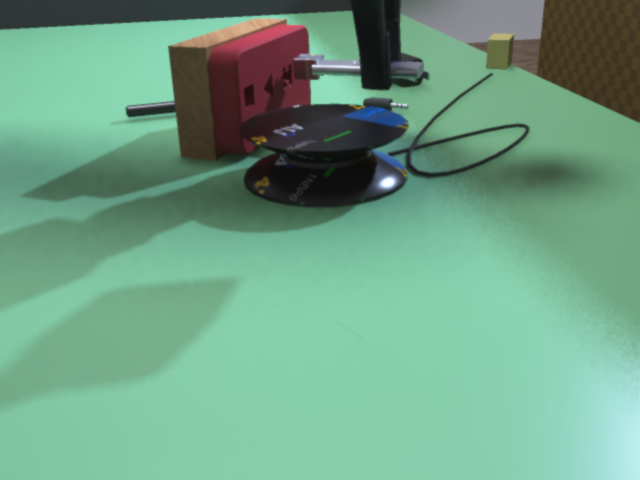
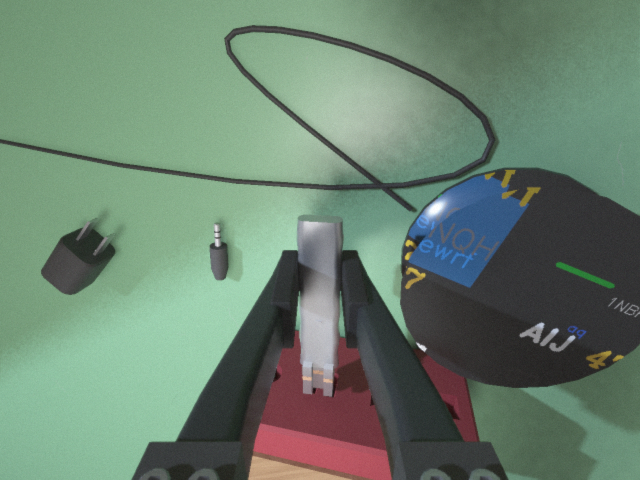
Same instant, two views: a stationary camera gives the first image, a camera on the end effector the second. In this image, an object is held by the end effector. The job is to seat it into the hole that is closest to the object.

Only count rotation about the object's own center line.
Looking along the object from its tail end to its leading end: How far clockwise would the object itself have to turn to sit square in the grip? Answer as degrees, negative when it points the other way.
-7.2
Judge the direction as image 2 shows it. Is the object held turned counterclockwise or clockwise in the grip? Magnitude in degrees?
Clockwise, 7.2 deg
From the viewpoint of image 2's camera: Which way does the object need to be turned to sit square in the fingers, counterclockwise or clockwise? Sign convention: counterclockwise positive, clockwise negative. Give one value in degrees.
7.2
